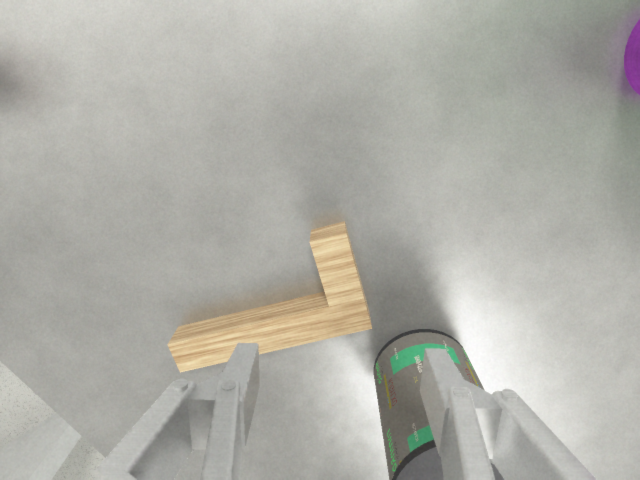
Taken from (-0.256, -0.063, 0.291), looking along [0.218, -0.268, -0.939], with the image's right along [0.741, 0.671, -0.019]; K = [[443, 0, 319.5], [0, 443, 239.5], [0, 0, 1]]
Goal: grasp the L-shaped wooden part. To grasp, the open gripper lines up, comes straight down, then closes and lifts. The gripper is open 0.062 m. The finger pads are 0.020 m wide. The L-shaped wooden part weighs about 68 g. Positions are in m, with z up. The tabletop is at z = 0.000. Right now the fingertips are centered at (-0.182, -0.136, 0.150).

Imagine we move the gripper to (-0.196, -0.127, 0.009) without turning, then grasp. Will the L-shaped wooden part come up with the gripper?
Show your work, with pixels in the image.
Open fingertips: (283, 217) and (376, 219)
Their height above the table: 0.009 m
Way in: clear.
The fingers overlap it by 0.015 m from their tips.
They meet a corner or a slope.
That's too steep for friction to hold.
Answer: No
